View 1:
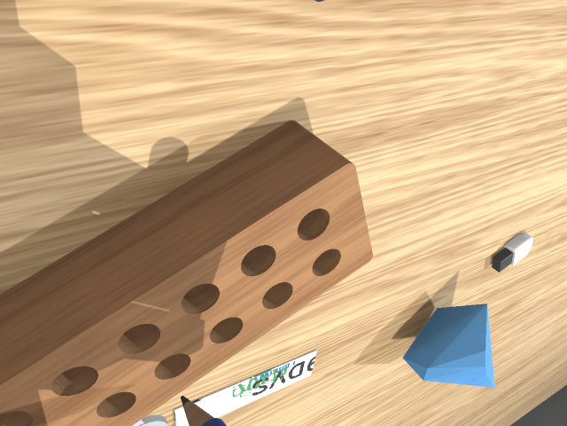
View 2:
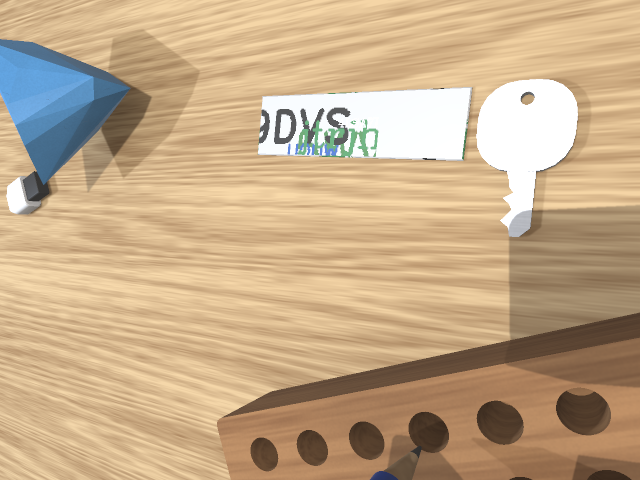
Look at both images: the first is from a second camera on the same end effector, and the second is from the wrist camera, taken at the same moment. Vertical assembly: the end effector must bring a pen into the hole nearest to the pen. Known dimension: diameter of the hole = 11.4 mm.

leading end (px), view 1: (182, 397)
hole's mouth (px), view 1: (172, 366)
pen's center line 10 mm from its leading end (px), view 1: (197, 418)
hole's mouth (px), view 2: (428, 432)
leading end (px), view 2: (420, 447)
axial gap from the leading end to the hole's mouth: 10.7 mm
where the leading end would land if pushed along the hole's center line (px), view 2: (430, 431)
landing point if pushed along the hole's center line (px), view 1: (171, 367)

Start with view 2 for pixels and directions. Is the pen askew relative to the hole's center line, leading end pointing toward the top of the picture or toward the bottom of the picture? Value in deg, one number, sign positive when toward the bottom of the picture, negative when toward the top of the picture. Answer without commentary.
-15

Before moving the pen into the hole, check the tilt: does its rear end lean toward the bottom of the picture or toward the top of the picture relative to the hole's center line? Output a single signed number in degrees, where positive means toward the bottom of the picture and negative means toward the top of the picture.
15

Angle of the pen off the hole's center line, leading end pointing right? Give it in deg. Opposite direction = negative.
10

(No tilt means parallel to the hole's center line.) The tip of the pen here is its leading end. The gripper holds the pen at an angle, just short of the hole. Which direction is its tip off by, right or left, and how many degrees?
Right, 10 degrees

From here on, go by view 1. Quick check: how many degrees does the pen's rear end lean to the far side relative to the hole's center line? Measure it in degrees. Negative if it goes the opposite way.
-14

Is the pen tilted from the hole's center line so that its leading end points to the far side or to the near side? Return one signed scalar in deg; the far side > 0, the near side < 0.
14

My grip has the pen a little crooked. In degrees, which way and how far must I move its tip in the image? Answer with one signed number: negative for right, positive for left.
-10°

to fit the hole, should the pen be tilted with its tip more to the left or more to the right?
right
